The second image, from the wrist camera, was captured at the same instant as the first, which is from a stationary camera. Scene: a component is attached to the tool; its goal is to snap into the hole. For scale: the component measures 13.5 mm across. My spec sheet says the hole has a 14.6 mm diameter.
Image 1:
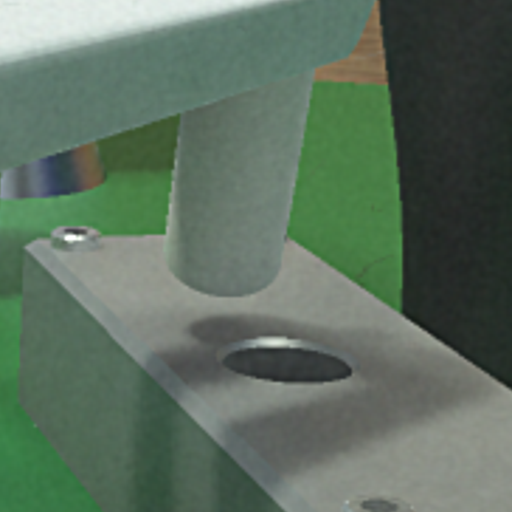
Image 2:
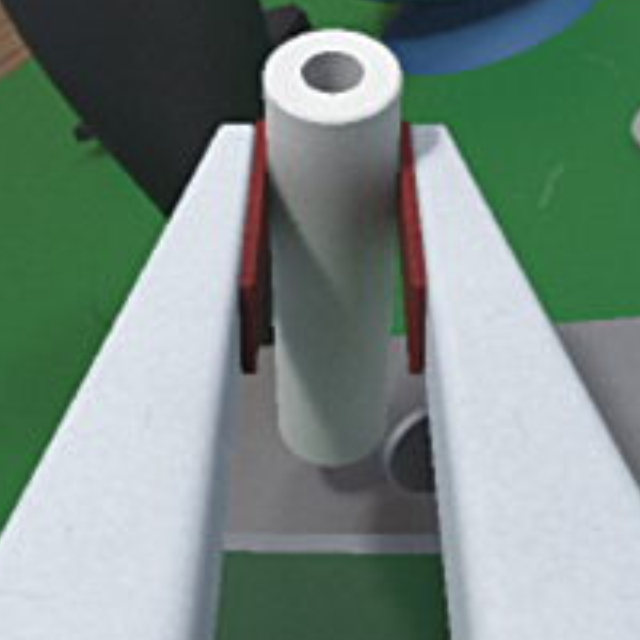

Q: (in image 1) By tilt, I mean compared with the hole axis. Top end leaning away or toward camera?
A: toward
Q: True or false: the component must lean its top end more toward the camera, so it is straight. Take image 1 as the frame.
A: False
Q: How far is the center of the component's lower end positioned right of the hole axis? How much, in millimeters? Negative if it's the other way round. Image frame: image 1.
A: -8.1
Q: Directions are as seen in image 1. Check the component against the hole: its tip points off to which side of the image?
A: Left
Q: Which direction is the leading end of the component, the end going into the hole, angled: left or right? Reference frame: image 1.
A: left
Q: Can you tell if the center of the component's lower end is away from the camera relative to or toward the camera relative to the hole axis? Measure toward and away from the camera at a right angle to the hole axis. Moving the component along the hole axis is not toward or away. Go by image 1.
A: away
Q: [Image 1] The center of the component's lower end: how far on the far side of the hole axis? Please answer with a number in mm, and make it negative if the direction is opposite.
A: 6.9
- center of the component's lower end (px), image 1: (222, 255)
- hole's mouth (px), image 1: (287, 360)
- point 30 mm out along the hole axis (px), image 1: (305, 95)
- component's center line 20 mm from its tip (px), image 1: (242, 121)
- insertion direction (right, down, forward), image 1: [-0.05, 0.98, 0.19]
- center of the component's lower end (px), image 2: (332, 417)
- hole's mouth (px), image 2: (441, 442)
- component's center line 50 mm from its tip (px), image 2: (332, 123)
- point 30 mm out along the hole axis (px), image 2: (345, 254)
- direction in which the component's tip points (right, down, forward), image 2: [0.00, 0.80, 0.60]
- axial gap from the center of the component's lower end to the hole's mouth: 9.6 mm
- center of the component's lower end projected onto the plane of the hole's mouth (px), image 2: (363, 474)
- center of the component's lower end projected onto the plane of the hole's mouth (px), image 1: (217, 336)
